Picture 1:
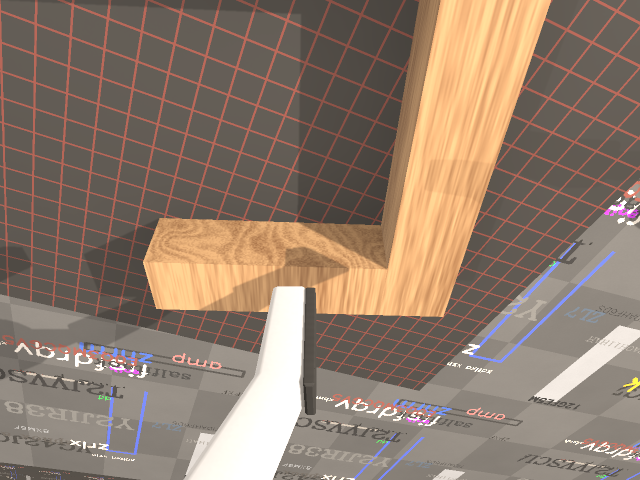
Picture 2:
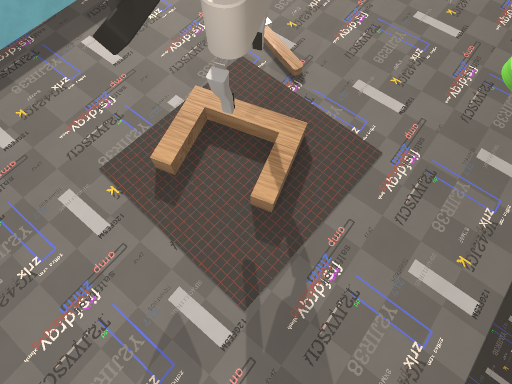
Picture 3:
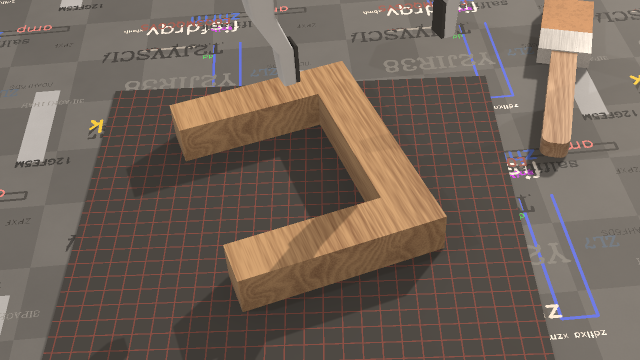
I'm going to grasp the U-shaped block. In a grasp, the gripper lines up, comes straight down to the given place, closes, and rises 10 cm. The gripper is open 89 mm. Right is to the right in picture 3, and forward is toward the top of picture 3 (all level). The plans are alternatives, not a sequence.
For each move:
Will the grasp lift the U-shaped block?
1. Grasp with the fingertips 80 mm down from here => Yes.
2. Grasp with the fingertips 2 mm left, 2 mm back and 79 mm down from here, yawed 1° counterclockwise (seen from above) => Yes.
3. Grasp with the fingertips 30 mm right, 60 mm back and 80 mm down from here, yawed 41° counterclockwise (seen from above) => No.
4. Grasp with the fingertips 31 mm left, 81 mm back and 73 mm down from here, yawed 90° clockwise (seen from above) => Yes.
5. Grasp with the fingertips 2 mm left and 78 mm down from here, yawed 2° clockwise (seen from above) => Yes.
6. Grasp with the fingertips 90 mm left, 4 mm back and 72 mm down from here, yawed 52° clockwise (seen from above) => No.
